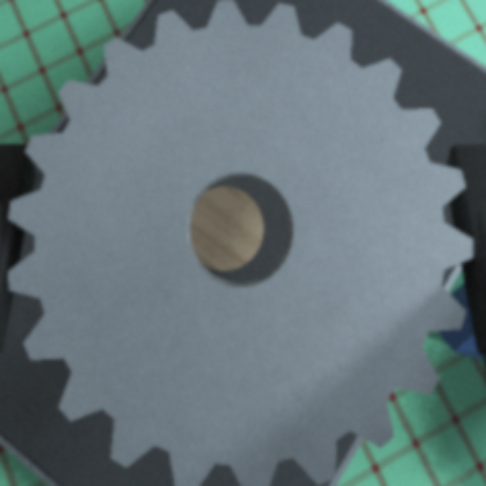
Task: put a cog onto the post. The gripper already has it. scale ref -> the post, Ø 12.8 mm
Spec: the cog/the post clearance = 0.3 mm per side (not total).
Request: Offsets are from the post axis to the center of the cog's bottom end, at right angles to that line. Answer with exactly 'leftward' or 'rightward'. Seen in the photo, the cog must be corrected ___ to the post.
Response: leftward
